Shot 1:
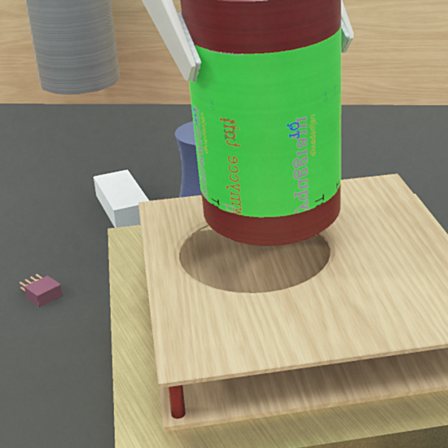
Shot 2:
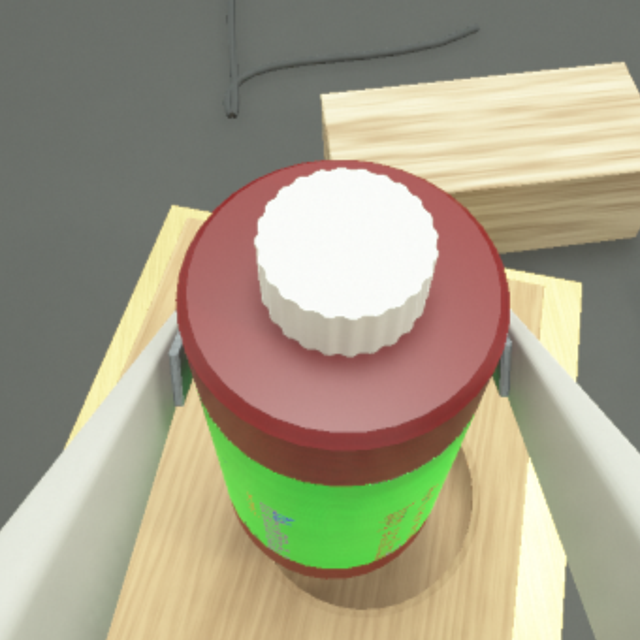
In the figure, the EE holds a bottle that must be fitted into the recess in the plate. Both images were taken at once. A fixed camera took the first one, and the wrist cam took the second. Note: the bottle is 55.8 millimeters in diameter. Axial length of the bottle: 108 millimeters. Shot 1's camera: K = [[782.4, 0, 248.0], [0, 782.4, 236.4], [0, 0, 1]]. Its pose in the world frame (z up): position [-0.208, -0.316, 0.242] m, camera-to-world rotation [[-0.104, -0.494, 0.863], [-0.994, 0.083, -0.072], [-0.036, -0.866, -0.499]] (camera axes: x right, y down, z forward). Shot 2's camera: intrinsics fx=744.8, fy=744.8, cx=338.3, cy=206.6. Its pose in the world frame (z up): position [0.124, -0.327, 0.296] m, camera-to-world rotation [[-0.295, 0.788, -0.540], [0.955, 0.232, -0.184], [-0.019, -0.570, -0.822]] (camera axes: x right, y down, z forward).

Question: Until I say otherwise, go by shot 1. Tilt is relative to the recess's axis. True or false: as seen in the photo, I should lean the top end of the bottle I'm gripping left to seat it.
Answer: False
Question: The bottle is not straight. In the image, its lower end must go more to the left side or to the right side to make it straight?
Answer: left
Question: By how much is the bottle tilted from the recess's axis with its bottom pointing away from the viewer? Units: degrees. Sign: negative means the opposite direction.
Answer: 3
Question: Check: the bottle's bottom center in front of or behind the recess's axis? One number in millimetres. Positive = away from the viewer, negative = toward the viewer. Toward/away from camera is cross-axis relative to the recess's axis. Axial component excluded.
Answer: 2.6
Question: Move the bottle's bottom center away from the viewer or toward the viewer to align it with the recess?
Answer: toward
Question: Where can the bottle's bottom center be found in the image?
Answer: (272, 210)
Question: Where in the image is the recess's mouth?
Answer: (254, 248)
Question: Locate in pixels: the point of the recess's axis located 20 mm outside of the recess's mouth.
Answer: (252, 205)
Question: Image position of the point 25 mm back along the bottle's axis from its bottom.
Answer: (269, 156)
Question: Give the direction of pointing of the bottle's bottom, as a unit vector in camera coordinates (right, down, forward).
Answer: [0.06, 0.84, 0.55]
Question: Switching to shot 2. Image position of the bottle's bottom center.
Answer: (332, 466)
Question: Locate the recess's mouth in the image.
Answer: (362, 484)
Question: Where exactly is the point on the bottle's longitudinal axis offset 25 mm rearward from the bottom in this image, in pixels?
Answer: (334, 433)
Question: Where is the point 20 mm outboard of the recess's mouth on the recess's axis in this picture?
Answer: (362, 464)
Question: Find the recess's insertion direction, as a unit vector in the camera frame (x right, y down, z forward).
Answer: [0.02, 0.57, 0.82]
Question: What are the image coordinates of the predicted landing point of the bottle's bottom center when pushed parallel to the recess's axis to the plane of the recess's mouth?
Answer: (334, 482)
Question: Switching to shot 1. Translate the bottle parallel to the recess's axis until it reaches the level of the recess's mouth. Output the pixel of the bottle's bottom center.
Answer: (272, 244)
